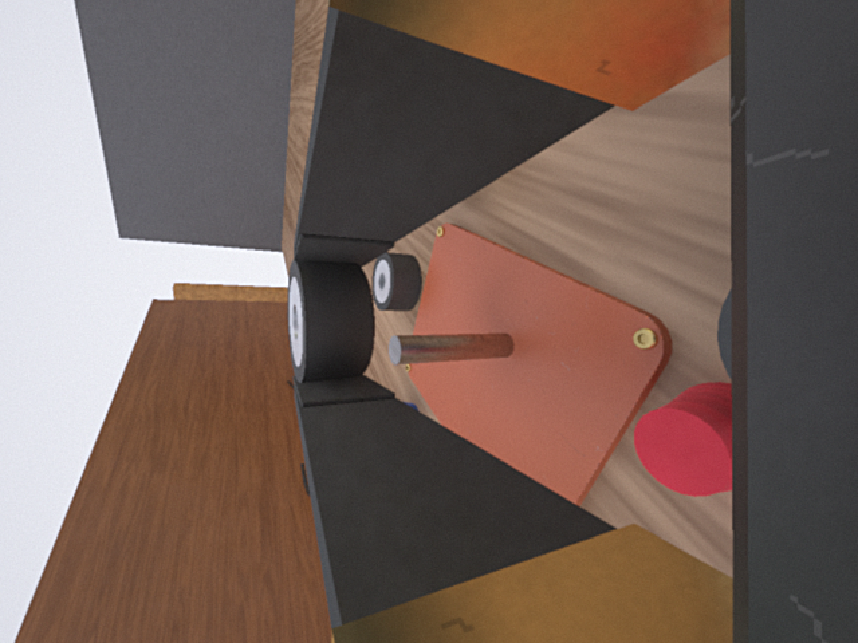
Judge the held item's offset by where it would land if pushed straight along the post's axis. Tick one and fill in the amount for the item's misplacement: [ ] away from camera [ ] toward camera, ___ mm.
Away from camera, 4 mm

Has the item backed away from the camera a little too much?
Yes

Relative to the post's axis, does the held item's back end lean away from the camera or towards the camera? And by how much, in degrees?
0.1° away

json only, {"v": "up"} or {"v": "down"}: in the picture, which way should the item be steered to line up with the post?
{"v": "down"}

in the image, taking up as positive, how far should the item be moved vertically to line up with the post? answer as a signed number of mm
-11 mm

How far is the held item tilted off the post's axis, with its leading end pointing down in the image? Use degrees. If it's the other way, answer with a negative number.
-2.5

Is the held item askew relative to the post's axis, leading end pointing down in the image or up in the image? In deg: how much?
2.5° up

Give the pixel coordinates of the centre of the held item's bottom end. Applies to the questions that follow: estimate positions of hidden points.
(356, 319)

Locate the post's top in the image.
(394, 350)

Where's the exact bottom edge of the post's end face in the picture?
(394, 364)

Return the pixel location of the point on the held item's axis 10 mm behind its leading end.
(325, 320)

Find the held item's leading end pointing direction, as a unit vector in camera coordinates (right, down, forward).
[0.89, -0.05, 0.45]

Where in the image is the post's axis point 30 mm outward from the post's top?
(301, 354)

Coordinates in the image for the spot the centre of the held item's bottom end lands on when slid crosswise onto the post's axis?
(360, 351)

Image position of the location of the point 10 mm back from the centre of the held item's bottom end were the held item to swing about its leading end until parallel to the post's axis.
(325, 319)

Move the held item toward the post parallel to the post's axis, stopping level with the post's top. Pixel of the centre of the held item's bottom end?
(389, 319)

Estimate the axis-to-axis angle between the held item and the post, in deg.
2.5
